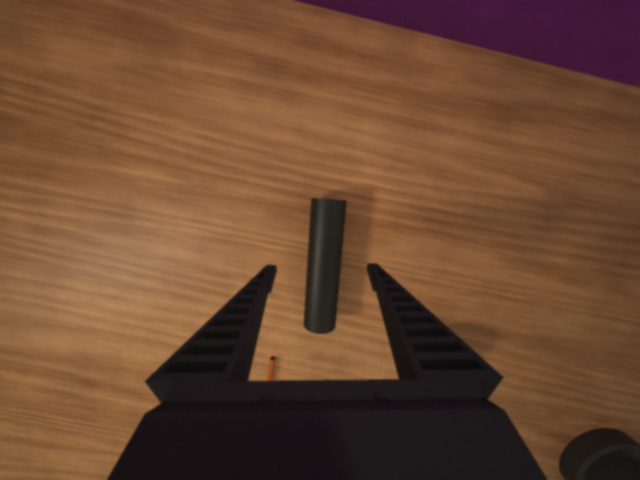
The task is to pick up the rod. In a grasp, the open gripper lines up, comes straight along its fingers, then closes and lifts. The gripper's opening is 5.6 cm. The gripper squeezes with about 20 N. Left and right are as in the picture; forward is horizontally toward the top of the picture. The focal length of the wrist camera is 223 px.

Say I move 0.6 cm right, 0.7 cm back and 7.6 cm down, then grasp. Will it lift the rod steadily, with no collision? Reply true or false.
true

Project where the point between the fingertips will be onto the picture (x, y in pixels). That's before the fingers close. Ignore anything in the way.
(327, 249)
